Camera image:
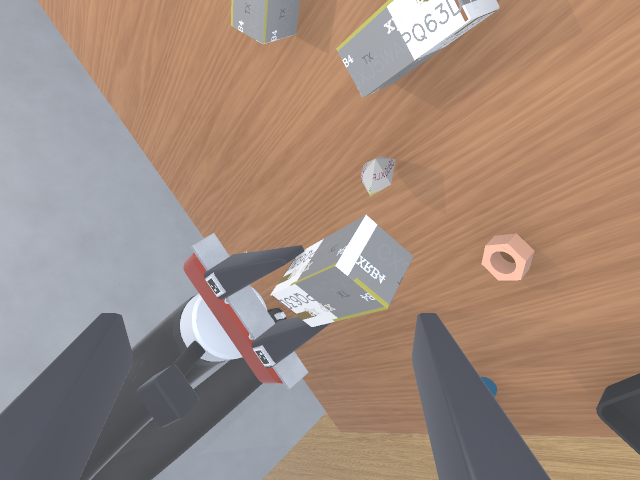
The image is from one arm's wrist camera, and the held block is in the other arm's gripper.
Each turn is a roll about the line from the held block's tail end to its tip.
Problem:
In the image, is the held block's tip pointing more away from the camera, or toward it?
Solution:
Toward
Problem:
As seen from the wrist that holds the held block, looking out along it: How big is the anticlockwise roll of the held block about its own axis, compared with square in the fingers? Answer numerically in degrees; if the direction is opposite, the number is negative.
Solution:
-19.2
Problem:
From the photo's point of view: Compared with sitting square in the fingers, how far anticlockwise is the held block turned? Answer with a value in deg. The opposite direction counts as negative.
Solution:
19.2
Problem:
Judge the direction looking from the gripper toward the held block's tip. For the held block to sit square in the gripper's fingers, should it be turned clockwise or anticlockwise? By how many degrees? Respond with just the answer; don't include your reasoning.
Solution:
Anticlockwise, 19.2°
